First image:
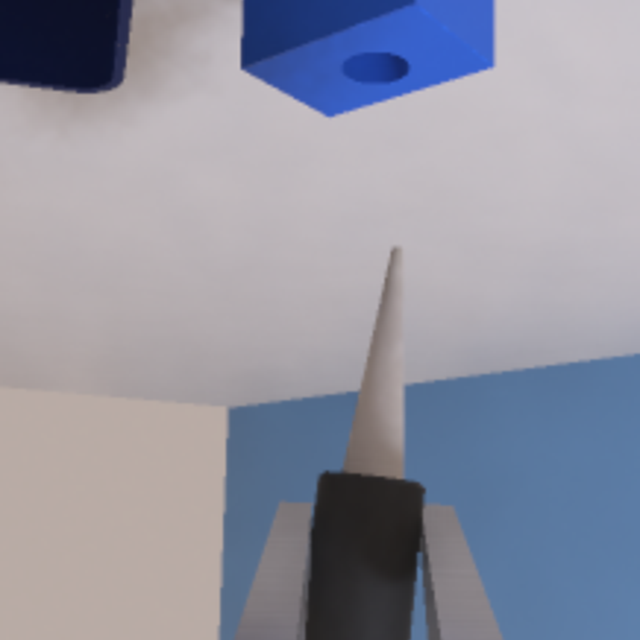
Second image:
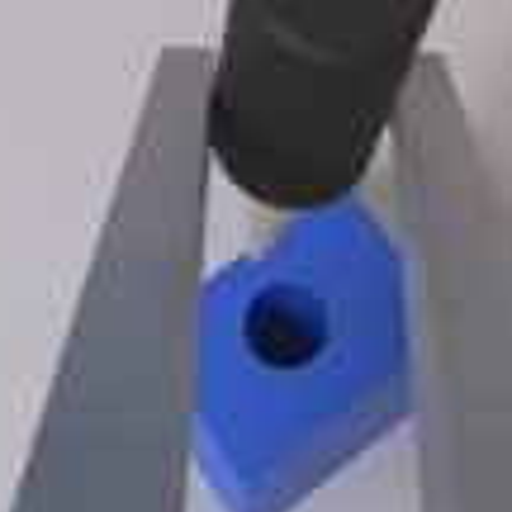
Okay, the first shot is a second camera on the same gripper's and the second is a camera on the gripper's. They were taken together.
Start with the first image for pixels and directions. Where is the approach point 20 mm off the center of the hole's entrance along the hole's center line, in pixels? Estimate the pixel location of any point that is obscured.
x=374, y=163
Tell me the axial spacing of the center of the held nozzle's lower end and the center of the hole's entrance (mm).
37 mm
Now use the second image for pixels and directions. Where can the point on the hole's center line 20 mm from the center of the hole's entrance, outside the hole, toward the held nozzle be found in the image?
x=287, y=285
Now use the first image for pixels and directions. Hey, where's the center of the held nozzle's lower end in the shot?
x=397, y=248
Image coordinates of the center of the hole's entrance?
x=375, y=68
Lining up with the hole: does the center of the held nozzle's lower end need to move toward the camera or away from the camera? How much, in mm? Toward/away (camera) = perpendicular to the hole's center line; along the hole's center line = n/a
away, 1 mm
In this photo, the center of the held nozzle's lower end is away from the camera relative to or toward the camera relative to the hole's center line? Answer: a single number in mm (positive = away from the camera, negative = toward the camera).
-1
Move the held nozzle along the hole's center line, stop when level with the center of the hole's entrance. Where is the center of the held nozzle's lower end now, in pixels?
x=398, y=66
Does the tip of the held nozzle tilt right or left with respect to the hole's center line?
right
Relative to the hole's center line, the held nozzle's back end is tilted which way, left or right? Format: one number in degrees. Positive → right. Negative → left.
-6
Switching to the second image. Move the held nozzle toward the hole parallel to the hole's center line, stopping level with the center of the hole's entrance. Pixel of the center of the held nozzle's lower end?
x=257, y=331
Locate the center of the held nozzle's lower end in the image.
x=256, y=253
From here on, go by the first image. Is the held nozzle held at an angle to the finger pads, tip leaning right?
yes
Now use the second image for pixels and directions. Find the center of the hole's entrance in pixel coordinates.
x=285, y=325
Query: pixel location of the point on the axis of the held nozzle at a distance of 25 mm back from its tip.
x=274, y=188
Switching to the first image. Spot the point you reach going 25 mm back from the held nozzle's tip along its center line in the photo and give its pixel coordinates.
x=383, y=376
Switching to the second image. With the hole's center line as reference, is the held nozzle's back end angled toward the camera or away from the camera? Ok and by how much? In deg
0°
